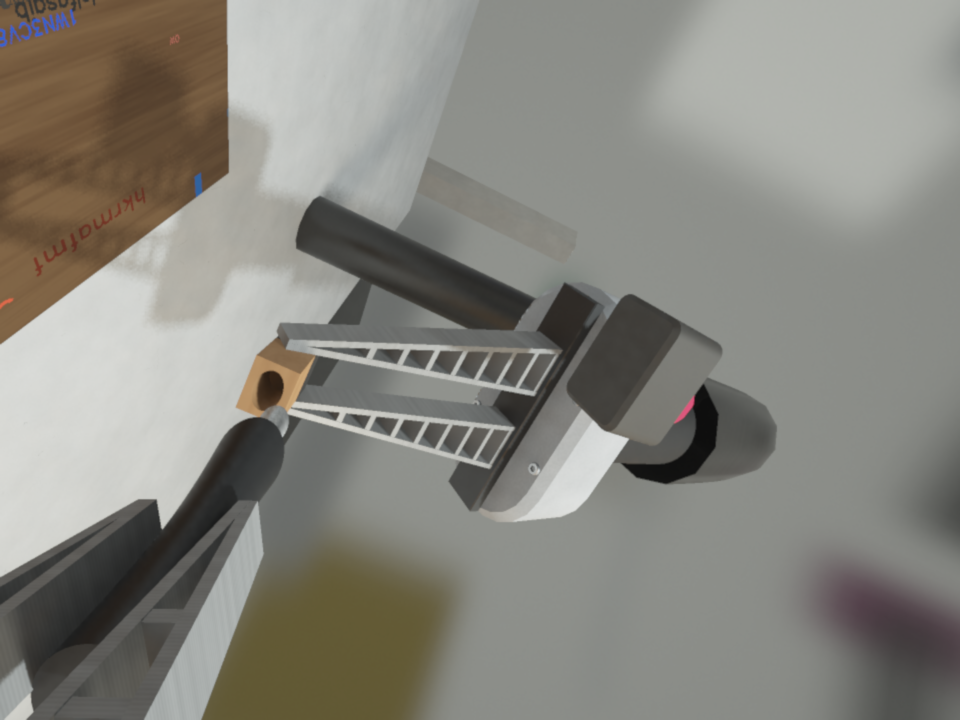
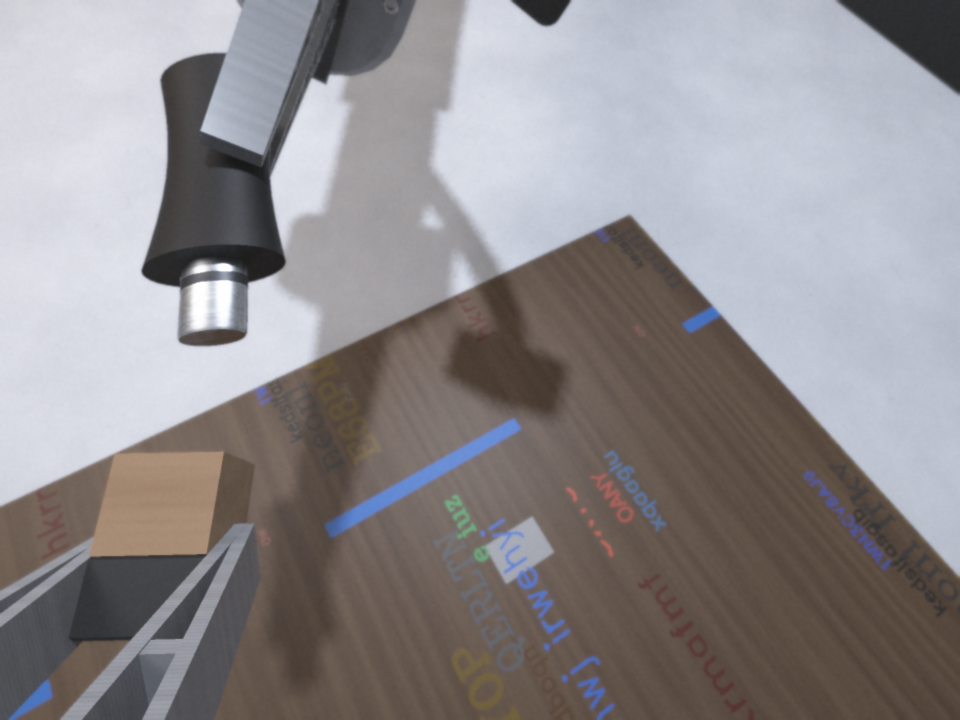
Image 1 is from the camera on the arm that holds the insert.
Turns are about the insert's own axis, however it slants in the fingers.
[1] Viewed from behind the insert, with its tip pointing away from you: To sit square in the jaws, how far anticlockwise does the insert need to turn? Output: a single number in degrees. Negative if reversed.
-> 29.3

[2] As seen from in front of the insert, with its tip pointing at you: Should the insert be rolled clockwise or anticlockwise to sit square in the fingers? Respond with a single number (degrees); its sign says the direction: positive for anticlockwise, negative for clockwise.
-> -29.3

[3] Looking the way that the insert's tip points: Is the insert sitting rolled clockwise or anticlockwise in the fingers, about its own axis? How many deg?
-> 29.3° clockwise
